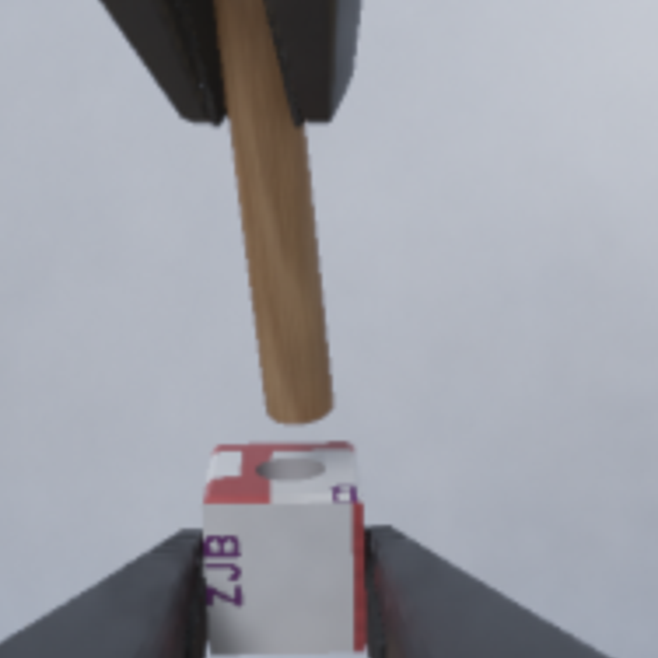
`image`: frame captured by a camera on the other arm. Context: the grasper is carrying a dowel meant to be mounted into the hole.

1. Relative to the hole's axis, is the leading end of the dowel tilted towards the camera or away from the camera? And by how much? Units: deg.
15° away
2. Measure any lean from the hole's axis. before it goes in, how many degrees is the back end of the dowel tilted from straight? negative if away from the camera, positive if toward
+15°
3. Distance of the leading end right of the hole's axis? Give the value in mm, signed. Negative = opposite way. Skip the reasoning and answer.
1.4
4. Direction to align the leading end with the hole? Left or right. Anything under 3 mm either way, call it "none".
none
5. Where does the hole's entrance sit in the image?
[290, 469]
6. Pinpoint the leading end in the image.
[300, 406]
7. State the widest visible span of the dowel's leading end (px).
69
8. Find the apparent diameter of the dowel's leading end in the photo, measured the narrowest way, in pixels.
35
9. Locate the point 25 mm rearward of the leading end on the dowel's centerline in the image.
[278, 223]
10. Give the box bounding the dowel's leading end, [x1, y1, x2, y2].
[265, 389, 334, 425]
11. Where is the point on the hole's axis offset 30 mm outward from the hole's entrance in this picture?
[284, 239]
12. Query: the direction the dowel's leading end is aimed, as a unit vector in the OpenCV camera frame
[0.10, 0.95, 0.29]
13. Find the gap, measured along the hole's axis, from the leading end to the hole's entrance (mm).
8.8
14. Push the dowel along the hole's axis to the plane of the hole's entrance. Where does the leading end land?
[301, 472]
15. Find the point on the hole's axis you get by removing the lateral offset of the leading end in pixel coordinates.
[288, 404]
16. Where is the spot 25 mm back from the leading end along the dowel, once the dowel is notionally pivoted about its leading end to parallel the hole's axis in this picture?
[295, 209]
